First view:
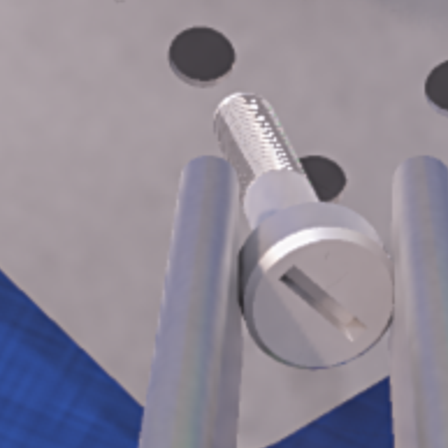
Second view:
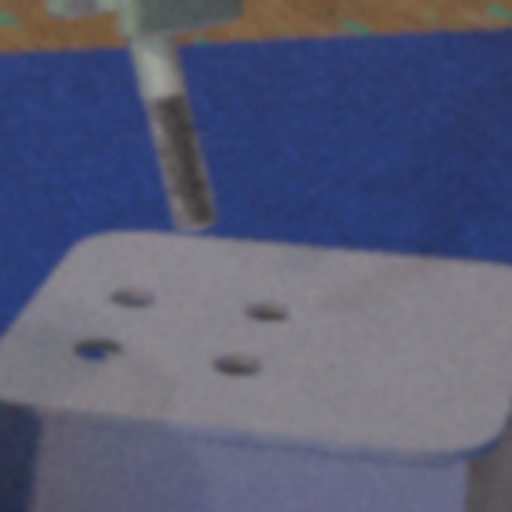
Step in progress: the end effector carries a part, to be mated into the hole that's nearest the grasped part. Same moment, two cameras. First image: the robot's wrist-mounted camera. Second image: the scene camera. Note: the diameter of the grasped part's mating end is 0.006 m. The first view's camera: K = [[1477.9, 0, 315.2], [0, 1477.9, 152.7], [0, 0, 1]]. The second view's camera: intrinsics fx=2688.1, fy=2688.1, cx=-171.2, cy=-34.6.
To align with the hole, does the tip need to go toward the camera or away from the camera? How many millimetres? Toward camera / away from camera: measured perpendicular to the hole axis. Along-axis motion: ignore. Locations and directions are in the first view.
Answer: Away, 3 mm
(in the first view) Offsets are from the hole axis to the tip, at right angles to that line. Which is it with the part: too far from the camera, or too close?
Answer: Too close to the camera, 3 mm.
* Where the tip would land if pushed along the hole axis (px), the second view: (197, 355)
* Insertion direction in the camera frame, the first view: [0.03, -0.49, 0.87]
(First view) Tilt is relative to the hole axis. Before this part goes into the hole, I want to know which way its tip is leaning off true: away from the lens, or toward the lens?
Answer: Away from the lens
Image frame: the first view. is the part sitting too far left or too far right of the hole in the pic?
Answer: too far right
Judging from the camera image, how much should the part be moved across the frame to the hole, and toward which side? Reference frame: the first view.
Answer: 5 mm toward the left
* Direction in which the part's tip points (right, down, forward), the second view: [0.25, 0.96, 0.11]
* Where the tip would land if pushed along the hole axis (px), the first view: (256, 37)
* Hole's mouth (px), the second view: (239, 364)
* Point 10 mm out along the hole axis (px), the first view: (192, 101)
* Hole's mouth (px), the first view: (201, 57)
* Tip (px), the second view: (196, 224)
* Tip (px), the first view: (243, 121)
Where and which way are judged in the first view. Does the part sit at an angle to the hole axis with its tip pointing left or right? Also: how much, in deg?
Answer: Left, 12 degrees
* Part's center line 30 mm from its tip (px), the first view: (307, 266)
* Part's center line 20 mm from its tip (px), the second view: (160, 79)
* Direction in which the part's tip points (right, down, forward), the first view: [-0.20, -0.38, 0.90]
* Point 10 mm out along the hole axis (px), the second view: (238, 294)
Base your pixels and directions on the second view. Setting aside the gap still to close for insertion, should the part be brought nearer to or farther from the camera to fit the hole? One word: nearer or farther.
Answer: nearer
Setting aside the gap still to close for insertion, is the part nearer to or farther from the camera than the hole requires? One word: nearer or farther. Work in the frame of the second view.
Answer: farther
